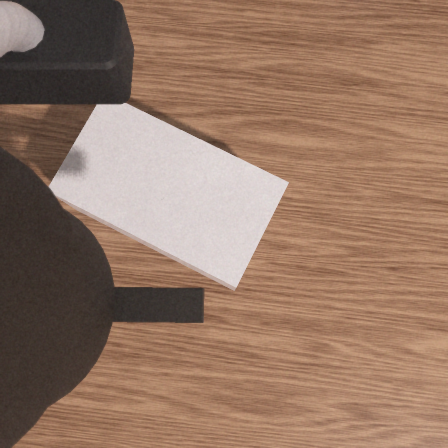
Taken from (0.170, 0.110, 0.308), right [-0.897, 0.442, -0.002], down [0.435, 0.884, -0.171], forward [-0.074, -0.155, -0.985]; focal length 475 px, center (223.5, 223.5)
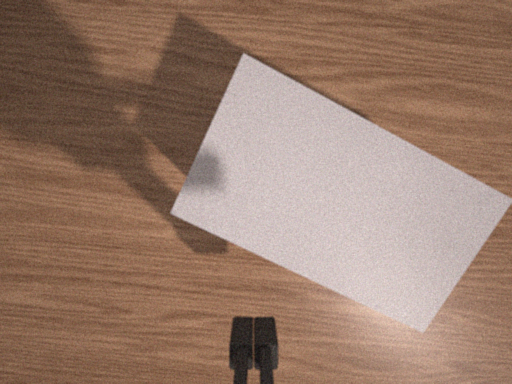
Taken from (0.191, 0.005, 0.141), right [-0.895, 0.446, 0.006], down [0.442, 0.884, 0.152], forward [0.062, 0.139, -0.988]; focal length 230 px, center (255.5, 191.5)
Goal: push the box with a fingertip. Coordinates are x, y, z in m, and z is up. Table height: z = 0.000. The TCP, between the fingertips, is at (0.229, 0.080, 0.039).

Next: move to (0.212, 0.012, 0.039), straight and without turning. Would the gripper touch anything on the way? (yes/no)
yes

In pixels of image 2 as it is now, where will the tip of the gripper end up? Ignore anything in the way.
(221, 191)

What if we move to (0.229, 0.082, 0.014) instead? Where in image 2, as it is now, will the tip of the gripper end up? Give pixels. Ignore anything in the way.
(255, 300)

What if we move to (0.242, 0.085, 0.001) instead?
(239, 299)

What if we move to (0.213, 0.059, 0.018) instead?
(261, 259)

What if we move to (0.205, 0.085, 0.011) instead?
(293, 285)

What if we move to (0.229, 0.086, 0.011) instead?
(258, 303)
